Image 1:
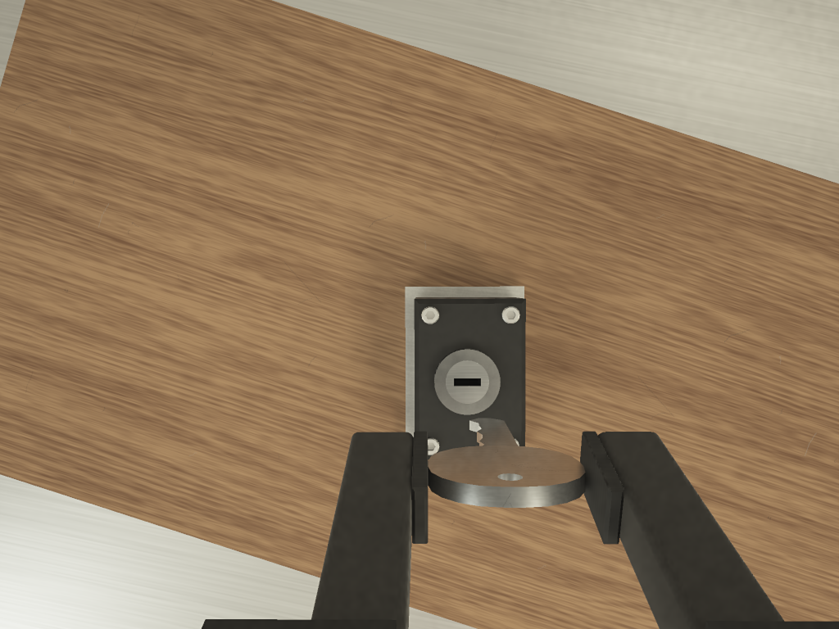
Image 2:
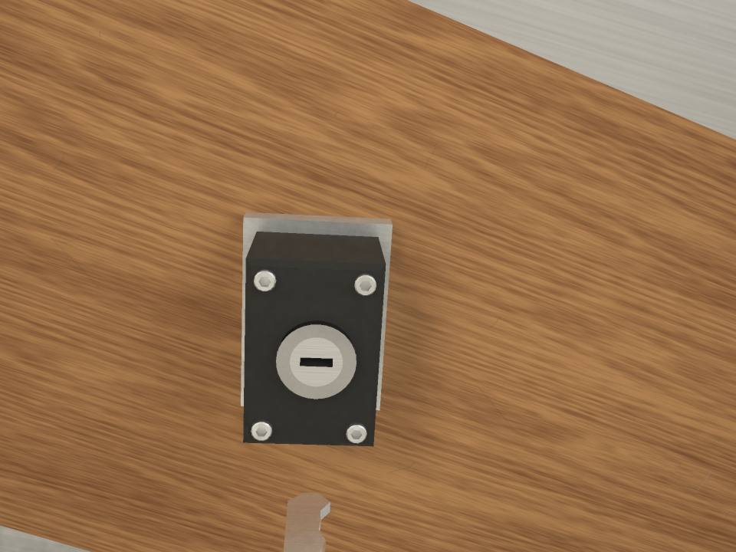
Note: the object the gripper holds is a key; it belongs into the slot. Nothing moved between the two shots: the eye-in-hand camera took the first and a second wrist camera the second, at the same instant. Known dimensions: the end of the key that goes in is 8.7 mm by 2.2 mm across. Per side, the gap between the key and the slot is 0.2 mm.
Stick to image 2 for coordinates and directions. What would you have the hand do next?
It's lined up and straight, so push it straight in.

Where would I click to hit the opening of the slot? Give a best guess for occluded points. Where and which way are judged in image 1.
(467, 382)

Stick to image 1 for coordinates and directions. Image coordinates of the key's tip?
(484, 422)

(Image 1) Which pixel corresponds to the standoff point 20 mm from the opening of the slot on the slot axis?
(471, 391)

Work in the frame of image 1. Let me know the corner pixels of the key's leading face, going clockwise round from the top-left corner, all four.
(478, 418), (489, 418), (489, 427), (478, 427)

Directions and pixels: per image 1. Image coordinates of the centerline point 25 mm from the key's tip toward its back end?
(494, 448)

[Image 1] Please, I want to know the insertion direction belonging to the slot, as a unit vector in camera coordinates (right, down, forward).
[0.01, -0.04, 1.00]

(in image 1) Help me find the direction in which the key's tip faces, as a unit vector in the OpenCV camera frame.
[0.01, -0.04, 1.00]

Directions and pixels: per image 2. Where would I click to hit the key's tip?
(311, 497)

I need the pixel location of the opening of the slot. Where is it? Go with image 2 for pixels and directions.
(316, 362)

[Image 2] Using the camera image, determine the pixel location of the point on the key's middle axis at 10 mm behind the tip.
(310, 528)

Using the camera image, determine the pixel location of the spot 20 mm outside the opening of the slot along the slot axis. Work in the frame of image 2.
(315, 392)

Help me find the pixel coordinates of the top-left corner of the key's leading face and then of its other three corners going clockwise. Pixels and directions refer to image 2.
(304, 492), (318, 492), (317, 502), (304, 502)

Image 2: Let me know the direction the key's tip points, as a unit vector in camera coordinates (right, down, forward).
[-0.05, -0.28, 0.96]

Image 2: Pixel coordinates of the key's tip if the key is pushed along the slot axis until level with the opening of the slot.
(316, 362)

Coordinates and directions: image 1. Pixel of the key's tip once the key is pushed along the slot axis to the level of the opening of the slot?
(467, 382)
